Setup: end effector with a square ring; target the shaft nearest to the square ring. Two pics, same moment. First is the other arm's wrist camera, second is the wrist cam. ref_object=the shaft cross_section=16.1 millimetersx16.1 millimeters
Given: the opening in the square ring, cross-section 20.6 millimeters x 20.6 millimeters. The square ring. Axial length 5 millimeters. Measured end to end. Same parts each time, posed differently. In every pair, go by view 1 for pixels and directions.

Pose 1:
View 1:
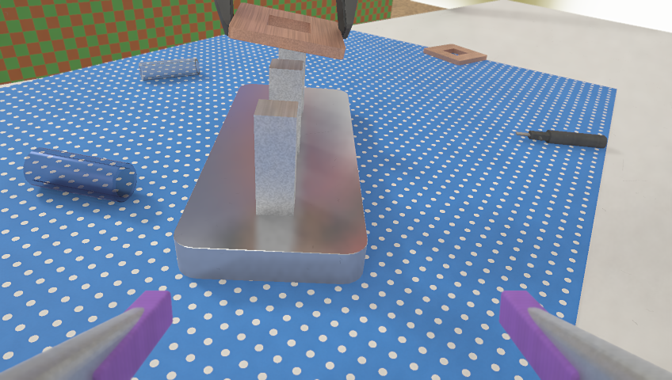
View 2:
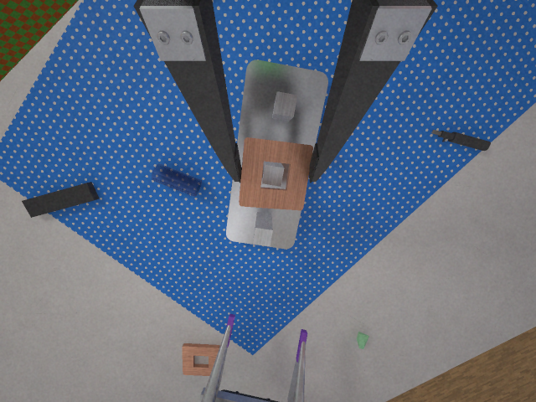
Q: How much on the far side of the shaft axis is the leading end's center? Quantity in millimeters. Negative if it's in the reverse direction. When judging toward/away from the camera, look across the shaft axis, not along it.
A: +2.7

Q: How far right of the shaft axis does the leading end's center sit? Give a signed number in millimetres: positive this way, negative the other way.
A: +0.4

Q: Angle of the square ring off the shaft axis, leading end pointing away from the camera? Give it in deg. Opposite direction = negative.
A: +1

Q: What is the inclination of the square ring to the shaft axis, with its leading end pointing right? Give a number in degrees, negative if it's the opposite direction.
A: -8

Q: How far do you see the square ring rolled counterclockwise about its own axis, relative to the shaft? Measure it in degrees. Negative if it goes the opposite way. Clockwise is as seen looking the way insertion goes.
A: +3

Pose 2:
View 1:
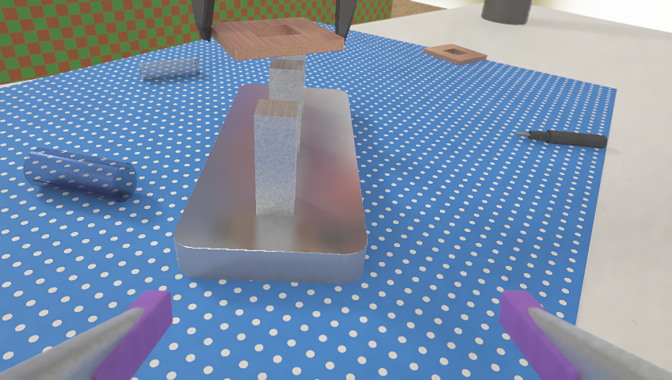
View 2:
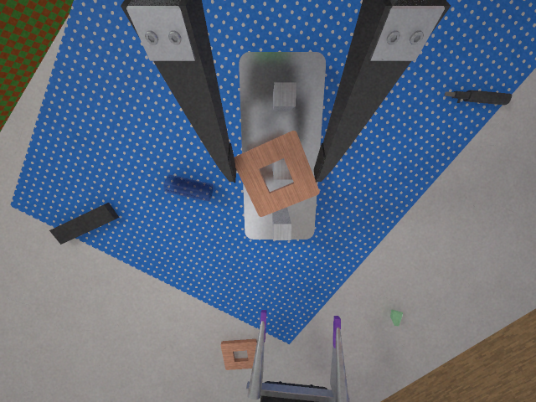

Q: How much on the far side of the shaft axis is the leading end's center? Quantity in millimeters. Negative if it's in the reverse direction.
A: -1.6

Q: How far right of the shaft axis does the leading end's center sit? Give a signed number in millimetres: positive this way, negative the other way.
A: -6.3

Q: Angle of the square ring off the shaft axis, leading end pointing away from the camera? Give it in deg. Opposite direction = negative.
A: -1

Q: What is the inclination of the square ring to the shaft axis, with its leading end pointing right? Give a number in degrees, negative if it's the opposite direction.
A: +3

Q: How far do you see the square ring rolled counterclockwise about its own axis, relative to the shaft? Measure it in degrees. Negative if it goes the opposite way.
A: +24
